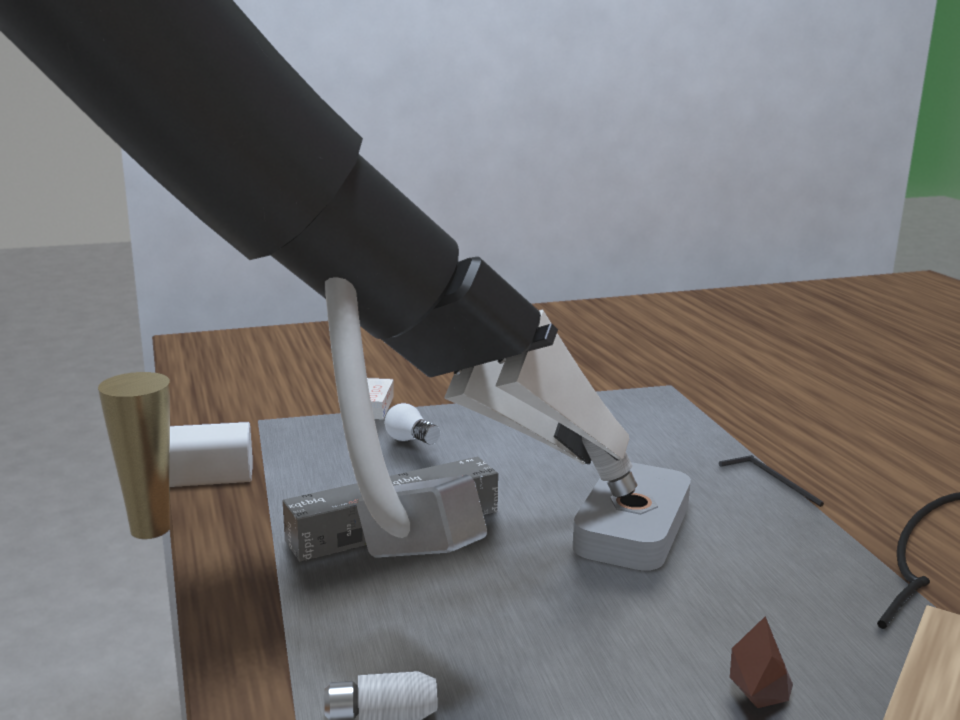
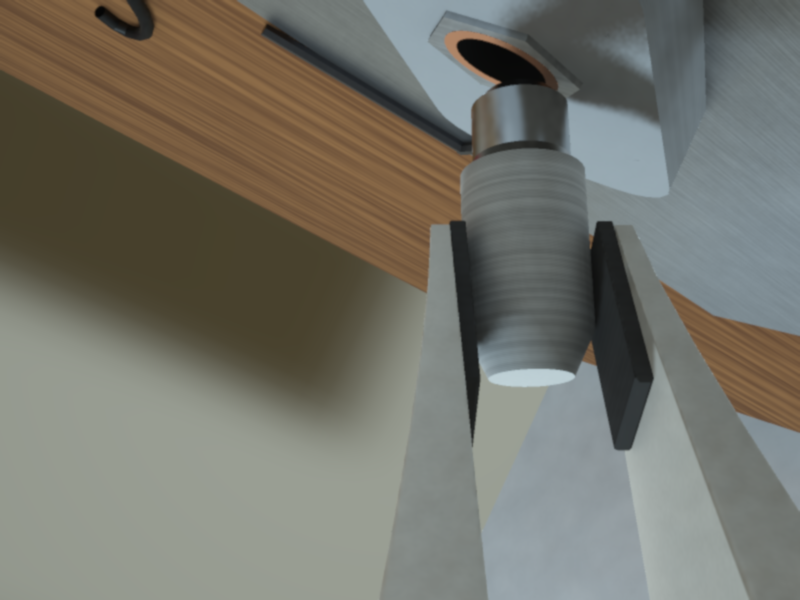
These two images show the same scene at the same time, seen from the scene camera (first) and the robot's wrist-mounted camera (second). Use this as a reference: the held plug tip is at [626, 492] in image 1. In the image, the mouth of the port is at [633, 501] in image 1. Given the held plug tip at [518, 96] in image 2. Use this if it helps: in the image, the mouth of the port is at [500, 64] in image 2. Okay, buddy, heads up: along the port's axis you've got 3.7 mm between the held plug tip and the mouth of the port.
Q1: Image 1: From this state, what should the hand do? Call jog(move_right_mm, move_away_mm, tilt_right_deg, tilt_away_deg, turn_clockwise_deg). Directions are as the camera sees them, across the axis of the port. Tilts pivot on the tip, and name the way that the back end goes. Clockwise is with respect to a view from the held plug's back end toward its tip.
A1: jog(4.4, -2.0, 28, -3, 0)
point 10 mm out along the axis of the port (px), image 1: [635, 485]
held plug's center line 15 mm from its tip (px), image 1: [615, 470]
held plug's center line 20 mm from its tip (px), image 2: [523, 211]
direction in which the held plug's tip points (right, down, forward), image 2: [0.00, -0.96, 0.29]
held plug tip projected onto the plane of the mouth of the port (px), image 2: [528, 75]
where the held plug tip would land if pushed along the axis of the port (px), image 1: [626, 498]
